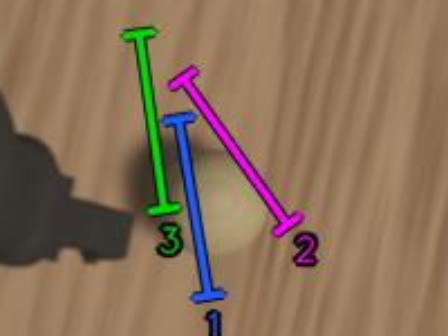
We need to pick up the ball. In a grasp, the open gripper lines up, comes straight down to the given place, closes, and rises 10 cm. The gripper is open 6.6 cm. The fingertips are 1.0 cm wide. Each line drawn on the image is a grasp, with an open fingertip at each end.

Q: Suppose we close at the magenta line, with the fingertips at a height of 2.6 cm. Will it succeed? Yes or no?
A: No
